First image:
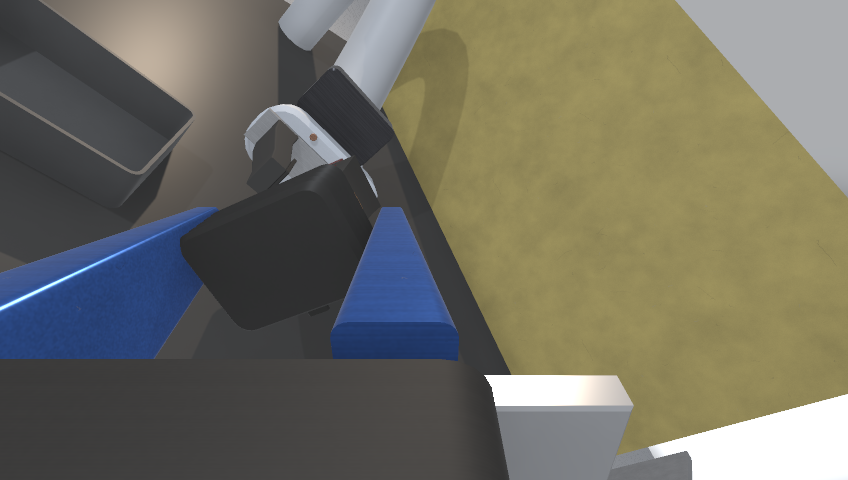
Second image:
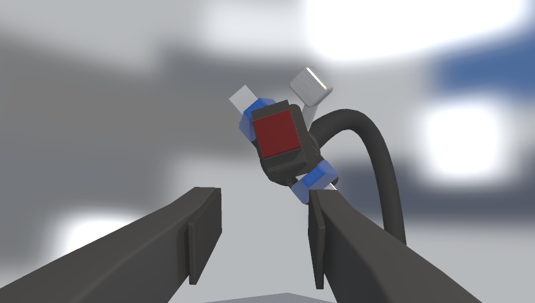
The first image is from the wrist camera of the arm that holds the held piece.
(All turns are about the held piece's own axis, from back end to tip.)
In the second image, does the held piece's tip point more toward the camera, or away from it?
Toward
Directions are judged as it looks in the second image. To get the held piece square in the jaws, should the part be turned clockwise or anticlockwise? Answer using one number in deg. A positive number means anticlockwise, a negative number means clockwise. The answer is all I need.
24
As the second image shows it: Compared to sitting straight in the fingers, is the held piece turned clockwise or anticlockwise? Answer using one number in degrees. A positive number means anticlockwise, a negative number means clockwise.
-24
